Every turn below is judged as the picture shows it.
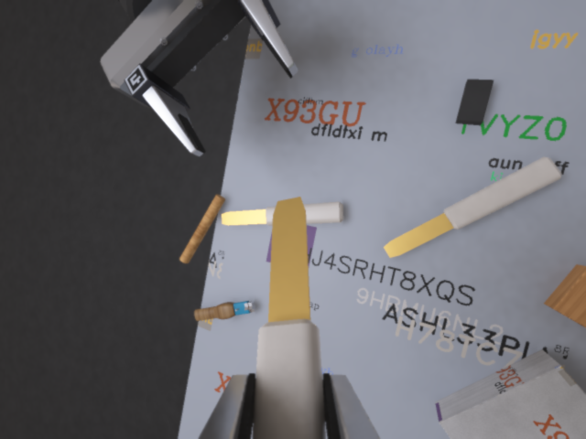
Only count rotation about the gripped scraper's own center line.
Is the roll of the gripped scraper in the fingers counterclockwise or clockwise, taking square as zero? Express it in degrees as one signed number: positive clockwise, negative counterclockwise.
-17

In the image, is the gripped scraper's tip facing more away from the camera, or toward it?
away
